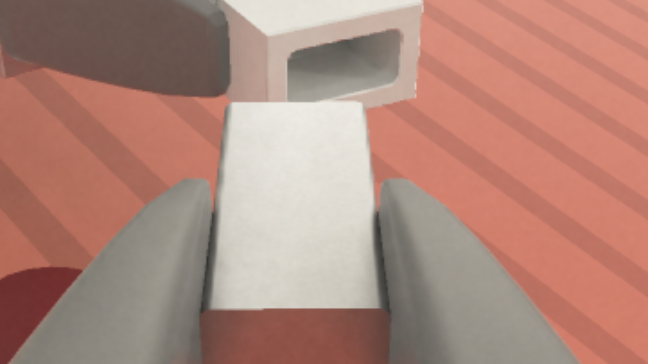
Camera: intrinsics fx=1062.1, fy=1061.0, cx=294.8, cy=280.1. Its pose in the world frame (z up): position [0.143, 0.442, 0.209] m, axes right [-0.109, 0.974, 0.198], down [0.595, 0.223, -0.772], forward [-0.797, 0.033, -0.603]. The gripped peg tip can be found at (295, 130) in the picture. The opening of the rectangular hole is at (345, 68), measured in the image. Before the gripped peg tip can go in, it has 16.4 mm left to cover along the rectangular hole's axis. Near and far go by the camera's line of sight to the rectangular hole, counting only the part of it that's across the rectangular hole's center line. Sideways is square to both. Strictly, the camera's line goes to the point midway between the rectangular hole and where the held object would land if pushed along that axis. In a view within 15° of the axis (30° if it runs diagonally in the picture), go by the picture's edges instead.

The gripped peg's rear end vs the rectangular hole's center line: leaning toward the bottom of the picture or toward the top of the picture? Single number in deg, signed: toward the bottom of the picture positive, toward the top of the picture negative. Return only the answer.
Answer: 19

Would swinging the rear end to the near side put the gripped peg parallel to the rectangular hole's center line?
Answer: No

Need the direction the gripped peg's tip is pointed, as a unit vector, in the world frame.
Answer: [-0.99, -0.10, -0.04]

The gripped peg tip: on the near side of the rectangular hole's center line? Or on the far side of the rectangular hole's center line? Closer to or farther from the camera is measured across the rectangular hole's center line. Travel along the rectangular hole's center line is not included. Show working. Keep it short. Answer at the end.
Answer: Tip at (295, 130), rectangular hole at (345, 68)
Gap along the axis ≈ 16.4 mm
Pushed straight in, it lands at (248, 87)
Its miss has a component of 63.4 px to the near side
Scale that way ≈ 4.78 px/mm
Offset = 63.4 / 4.78 = 13.3 mm
So: Near side

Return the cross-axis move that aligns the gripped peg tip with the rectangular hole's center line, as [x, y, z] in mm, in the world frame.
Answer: [-10.3, 15.0, 2.3]

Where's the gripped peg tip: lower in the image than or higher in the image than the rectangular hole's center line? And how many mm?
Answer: 12.7 mm lower

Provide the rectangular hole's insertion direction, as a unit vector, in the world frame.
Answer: [-0.83, -0.55, -0.11]

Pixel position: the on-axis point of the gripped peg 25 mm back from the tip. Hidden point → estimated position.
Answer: (295, 217)

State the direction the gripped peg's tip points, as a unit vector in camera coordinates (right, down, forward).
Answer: [0.00, -0.58, 0.81]

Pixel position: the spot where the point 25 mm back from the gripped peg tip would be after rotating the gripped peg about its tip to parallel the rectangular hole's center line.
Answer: (381, 209)

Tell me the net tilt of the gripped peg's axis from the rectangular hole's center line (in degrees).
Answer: 28
